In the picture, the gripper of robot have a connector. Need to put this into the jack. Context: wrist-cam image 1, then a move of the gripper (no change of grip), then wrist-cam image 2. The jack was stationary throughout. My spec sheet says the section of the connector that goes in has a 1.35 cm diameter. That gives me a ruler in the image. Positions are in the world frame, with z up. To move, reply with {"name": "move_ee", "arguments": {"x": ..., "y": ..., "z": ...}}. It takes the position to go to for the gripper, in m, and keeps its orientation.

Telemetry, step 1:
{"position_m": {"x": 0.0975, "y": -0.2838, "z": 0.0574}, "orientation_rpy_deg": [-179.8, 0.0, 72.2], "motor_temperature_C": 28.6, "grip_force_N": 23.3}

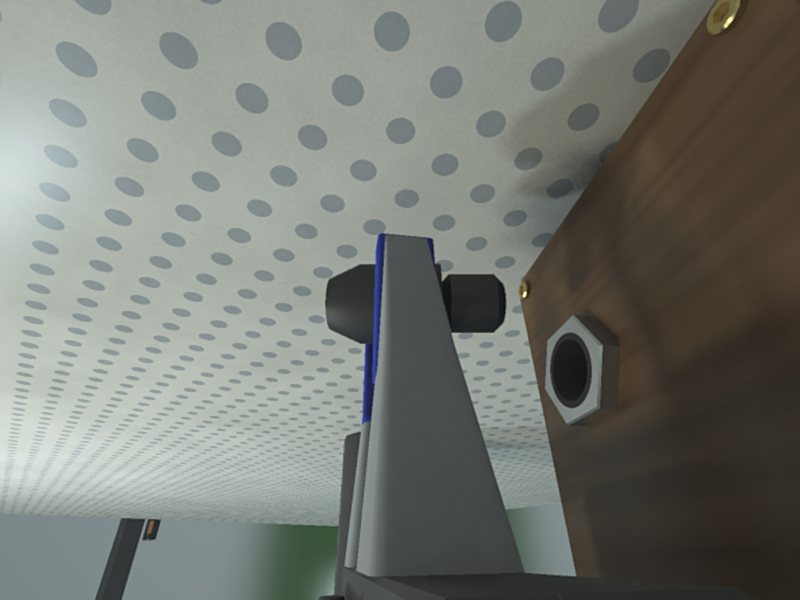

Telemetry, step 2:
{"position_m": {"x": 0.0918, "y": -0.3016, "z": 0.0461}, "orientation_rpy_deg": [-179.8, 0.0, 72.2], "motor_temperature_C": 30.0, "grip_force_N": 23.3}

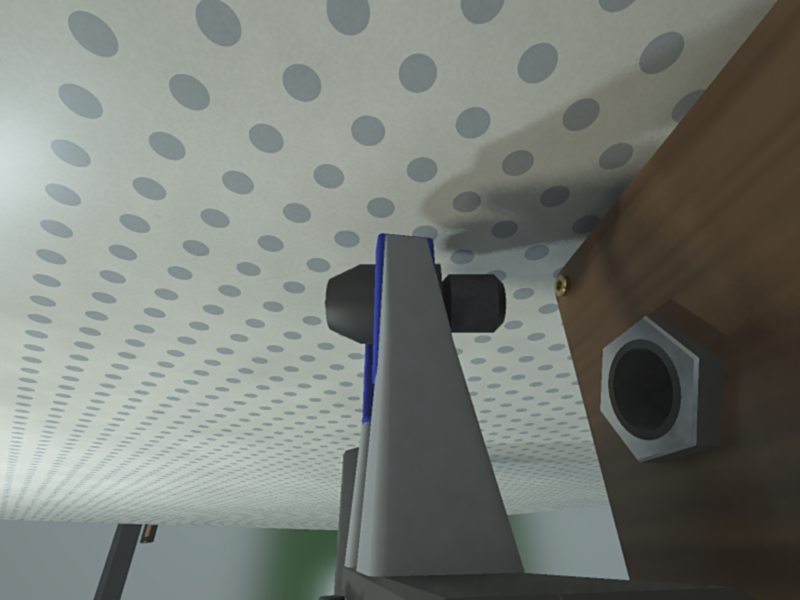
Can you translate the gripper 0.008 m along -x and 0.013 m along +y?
{"name": "move_ee", "arguments": {"x": 0.0838, "y": -0.2886, "z": 0.0461}}
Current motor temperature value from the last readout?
30.0 C
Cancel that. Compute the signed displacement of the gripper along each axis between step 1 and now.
{"x": -0.0057, "y": -0.0178, "z": -0.0113}
